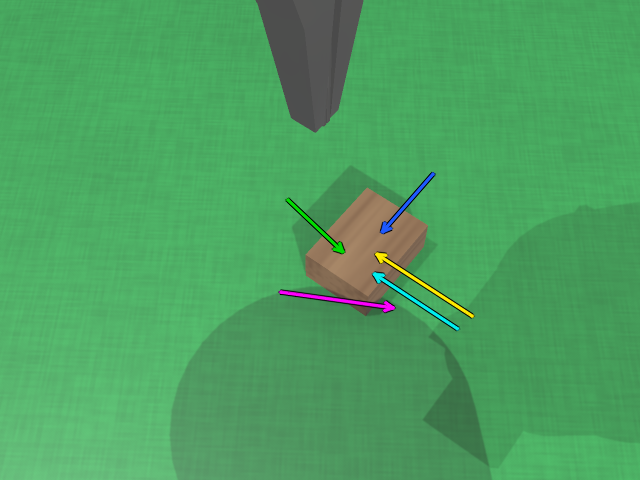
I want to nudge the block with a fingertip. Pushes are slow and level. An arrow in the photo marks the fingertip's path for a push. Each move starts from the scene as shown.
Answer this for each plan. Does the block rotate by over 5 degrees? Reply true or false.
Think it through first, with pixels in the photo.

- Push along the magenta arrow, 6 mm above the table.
Center of mass: [366, 250]
Path: [280, 292] to [392, 307]
Looking along the push, its line passes 20 mm right of the center of mass.
Pushing on the right turns it counterclockwise.
Answer: true

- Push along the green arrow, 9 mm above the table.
Center of mass: [366, 250]
Path: [287, 199] to [342, 251]
Looking along the push, its line passes 7 mm right of the center of mass.
Pushing on the right turns it counterclockwise.
Answer: true
